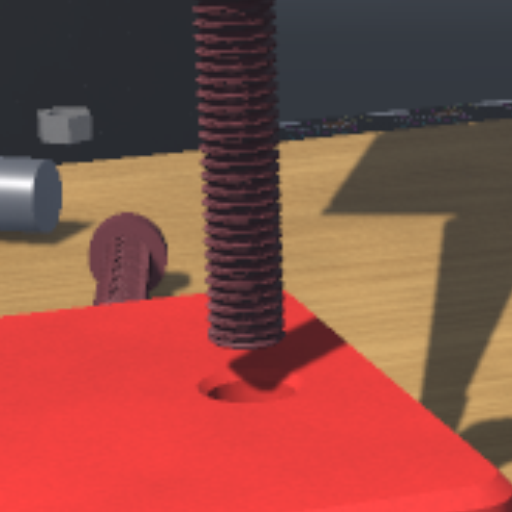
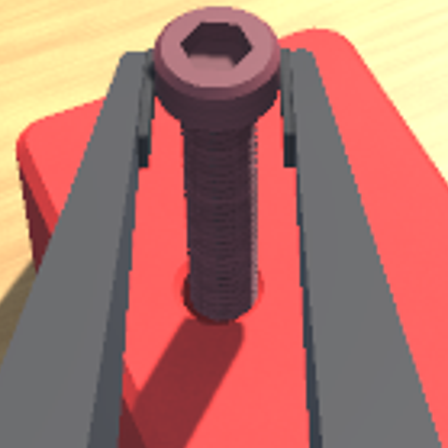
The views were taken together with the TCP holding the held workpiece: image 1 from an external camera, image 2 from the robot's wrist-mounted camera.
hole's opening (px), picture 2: (218, 286)
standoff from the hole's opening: 4.6 mm
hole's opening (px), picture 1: (251, 384)
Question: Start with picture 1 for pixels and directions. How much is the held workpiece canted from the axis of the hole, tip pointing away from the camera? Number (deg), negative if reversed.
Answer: 0.0
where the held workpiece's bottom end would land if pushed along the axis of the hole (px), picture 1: (248, 373)
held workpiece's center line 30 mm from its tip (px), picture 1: (237, 92)
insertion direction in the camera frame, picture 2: [0.00, 0.73, 0.68]
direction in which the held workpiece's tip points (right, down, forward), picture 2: [0.00, 0.73, 0.68]
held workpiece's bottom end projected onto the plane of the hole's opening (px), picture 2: (224, 311)
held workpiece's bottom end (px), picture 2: (223, 293)
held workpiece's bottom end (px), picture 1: (246, 338)
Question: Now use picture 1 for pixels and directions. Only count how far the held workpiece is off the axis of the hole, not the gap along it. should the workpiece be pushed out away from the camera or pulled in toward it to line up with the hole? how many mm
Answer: pulled in toward the camera, 4.4 mm
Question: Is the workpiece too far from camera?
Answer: Yes
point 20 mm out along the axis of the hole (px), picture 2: (215, 202)
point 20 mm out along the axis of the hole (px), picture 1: (245, 224)
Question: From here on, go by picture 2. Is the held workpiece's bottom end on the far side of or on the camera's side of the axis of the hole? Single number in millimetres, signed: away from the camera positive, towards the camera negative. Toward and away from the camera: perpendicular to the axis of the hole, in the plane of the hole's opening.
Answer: -4.3
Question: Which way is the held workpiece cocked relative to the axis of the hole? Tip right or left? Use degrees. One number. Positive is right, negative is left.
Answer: 0.0
